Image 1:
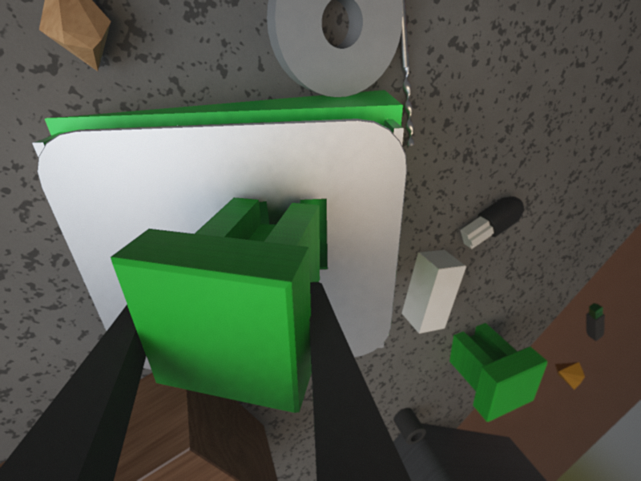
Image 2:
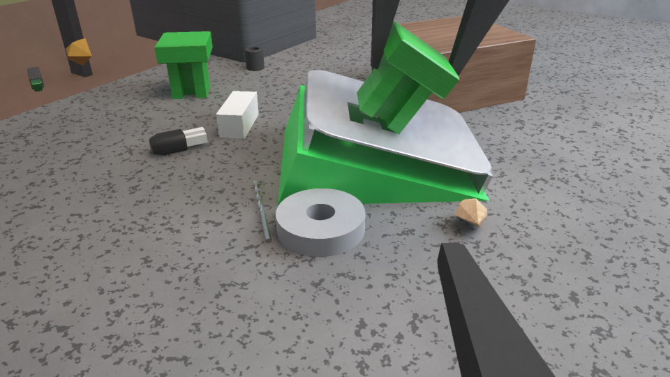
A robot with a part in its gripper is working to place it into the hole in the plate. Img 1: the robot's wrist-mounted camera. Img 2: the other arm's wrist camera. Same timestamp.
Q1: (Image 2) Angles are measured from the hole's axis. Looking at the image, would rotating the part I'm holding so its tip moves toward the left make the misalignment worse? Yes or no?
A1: Yes
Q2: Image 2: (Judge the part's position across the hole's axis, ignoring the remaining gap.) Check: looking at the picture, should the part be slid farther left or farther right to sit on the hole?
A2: Farther left
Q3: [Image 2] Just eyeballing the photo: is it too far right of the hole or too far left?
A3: It's too far right.
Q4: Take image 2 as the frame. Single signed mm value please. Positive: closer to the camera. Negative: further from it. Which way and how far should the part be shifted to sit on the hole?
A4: -1.3
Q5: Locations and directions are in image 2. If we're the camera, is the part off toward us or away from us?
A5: toward us
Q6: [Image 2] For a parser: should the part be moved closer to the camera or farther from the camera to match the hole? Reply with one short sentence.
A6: It should be moved farther from the camera.
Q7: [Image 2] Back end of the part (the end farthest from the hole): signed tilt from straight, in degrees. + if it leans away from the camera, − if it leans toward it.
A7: 4.1°
